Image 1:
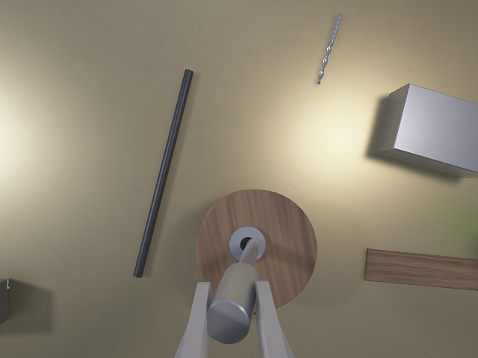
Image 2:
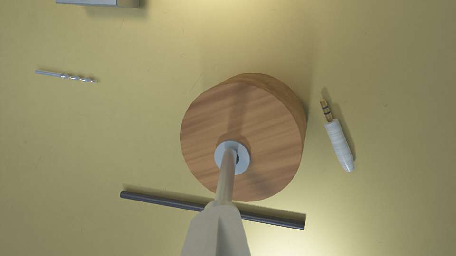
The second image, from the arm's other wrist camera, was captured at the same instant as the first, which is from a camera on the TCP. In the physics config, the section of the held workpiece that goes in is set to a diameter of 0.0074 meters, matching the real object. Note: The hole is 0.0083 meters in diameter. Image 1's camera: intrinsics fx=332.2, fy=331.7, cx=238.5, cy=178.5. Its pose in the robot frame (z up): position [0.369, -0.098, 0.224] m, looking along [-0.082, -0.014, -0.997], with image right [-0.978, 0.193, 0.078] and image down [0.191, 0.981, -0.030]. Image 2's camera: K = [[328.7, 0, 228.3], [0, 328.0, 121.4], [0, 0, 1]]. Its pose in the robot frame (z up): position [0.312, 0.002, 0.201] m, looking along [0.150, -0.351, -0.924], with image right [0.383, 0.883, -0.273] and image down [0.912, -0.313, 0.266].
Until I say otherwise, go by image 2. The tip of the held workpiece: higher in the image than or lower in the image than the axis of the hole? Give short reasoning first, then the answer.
Tip at (229, 153), hole at (231, 158)
Gap along the axis ≈ 1.7 mm
Pushed straight in, it lands at (230, 152)
Its miss has a component of 5.2 px up in the image
Scale that way ≈ 1.74 px/mm
Offset = 5.2 / 1.74 = 3.0 mm
Final answer: Higher

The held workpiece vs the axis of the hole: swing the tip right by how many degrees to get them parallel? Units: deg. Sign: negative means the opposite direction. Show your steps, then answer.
Tip at (229, 153)
30 mm back along its center line: (224, 190)
If it were straight, that would be at (211, 178)
The difference has a component of 12.2 px right
At about 2.16 px/mm, that's 12.2 / 2.16 = 5.6 mm
Its tail end leans asin(5.6 / 30) = 11° that way, so its tip points left
Final answer: +11

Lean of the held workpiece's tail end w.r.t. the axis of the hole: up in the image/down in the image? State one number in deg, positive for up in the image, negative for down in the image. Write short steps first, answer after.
Tip at (229, 153)
30 mm back along its center line: (224, 190)
If it were straight, that would be at (211, 178)
The difference has a component of 11.7 px down in the image
At about 2.03 px/mm, that's 11.7 / 2.03 = 5.8 mm
Its tail end leans asin(5.8 / 30) = 11° that way, so its tip points up in the image
Final answer: -11
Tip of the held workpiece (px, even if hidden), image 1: (253, 245)
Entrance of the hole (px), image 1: (247, 244)
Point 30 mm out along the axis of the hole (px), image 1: (254, 255)
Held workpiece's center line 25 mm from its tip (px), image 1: (247, 261)
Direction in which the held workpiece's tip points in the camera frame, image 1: [0.15, -0.12, 0.98]
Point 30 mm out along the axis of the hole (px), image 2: (214, 182)
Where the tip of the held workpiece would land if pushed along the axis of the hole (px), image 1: (253, 244)
